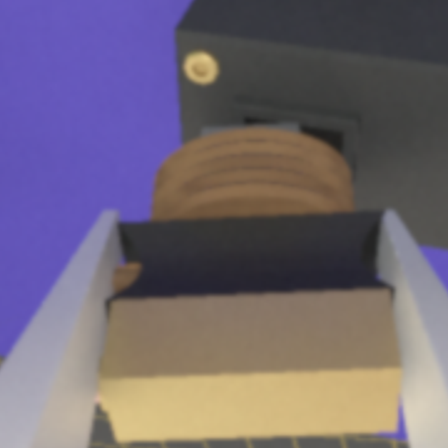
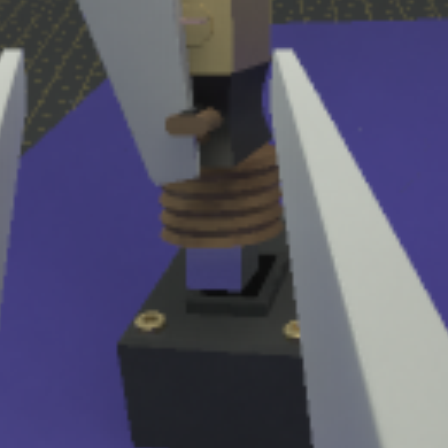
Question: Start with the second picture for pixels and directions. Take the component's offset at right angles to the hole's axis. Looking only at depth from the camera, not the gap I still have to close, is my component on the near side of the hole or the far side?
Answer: It's on the near side.
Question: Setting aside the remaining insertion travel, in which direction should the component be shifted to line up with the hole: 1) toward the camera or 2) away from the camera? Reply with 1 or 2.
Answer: 2
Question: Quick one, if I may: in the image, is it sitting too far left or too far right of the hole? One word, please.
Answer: left
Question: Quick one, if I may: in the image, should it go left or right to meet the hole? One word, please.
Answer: right
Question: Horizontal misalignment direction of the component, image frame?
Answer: left
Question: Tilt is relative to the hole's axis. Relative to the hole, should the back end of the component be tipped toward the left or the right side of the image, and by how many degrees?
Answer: Toward the left side, 4.7 degrees
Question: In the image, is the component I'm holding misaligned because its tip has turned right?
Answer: No
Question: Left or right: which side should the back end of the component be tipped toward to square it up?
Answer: Left
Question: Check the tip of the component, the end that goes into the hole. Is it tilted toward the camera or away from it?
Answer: Toward the camera
